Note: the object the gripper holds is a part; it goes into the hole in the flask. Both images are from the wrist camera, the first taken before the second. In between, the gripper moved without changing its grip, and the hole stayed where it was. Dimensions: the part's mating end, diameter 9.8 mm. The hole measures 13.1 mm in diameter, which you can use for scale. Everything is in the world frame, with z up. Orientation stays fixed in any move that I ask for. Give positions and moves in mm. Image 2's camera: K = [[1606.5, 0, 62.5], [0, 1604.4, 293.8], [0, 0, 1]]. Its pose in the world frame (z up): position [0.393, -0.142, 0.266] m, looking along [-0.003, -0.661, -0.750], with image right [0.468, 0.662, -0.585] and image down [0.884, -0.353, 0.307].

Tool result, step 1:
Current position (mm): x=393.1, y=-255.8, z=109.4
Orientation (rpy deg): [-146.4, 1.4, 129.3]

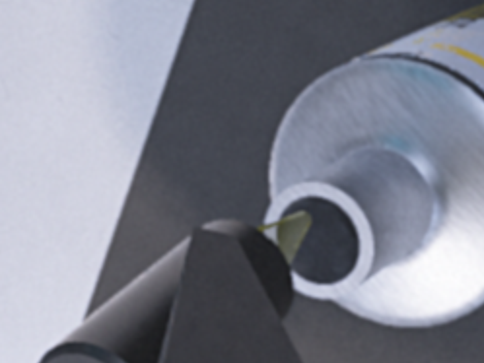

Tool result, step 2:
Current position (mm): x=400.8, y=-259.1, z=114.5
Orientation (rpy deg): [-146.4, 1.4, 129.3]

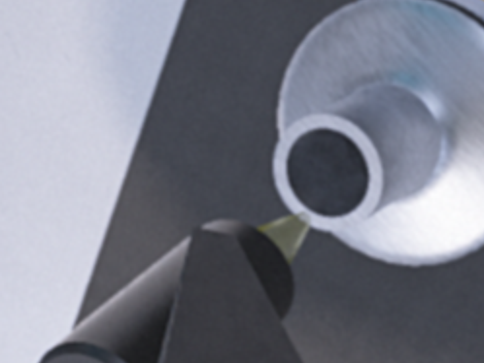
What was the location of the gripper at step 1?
x=393.1, y=-255.8, z=109.4

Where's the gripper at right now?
x=400.8, y=-259.1, z=114.5

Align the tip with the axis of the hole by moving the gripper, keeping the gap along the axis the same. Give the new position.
x=397.0, y=-261.8, z=114.5
